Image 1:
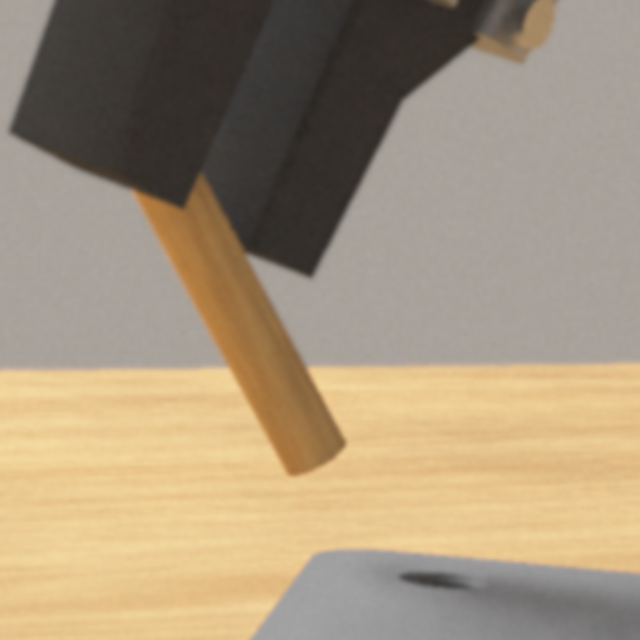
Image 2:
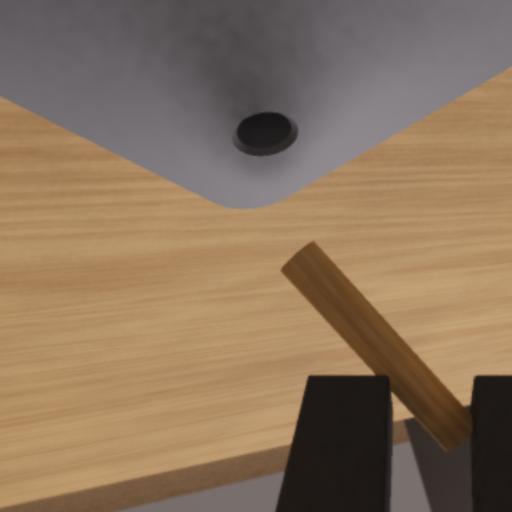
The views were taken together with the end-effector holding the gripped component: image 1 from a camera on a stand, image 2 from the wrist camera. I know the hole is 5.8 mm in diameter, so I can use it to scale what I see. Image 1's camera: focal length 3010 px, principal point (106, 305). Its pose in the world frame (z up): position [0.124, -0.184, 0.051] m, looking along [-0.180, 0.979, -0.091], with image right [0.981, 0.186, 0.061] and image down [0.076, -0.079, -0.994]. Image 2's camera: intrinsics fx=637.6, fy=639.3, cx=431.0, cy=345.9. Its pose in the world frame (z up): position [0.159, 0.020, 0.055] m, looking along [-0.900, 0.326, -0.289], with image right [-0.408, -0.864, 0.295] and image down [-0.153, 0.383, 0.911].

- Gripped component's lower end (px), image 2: (297, 256)

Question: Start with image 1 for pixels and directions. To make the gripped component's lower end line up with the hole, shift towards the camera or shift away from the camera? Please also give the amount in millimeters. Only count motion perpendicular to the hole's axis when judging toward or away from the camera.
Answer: Towards, 7 mm

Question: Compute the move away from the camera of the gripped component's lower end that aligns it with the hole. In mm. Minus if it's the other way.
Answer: -7
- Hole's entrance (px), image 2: (265, 135)
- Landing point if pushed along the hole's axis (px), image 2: (282, 201)
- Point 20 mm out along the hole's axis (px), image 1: (461, 324)
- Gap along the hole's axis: 8 mm

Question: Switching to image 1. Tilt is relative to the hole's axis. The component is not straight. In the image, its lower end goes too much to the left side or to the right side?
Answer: right

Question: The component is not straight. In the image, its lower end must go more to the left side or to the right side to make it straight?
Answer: left

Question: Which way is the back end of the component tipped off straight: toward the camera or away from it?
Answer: The back end is tipped toward the camera.

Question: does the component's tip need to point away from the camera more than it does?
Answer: no
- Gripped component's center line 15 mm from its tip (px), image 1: (230, 298)
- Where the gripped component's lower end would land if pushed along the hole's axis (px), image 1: (309, 553)
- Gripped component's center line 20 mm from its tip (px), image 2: (407, 377)
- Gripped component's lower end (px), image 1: (316, 457)
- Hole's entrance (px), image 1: (443, 580)
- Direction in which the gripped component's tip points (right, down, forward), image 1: [0.47, 0.85, 0.24]
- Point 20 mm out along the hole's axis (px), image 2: (311, 304)

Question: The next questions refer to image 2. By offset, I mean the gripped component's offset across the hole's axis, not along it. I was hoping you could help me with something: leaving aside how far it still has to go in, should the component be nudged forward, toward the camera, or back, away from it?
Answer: forward

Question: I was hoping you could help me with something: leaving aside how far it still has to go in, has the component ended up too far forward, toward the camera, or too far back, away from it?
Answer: back
